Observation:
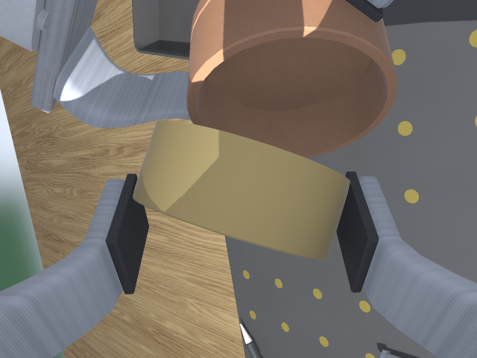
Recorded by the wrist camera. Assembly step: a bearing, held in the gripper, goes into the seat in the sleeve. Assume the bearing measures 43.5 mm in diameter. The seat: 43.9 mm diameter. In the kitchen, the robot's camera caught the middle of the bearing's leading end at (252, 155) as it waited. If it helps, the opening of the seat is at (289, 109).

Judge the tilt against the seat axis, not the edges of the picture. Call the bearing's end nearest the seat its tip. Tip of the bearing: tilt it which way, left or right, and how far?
20.1° to the left
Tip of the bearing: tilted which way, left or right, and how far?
20.1° to the right
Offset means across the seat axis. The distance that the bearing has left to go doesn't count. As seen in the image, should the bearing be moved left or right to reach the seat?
Right
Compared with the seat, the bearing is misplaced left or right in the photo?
Left
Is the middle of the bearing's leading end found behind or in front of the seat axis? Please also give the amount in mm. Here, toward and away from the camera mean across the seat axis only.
1.0 mm in front
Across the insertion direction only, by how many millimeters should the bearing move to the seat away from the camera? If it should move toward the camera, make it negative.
+1.0 mm
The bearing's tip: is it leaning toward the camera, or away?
toward
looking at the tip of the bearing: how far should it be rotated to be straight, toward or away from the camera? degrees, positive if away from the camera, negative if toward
+22.4°
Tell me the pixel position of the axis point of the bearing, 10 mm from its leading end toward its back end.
(238, 198)
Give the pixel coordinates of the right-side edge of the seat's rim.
(385, 103)
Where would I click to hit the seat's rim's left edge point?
(197, 116)
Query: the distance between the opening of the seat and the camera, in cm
9.4 cm
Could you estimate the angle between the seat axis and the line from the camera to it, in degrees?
53.2
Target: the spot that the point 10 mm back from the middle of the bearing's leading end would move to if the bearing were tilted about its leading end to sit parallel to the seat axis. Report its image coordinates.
(253, 196)
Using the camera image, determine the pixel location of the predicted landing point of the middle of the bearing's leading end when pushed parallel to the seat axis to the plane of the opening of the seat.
(251, 109)
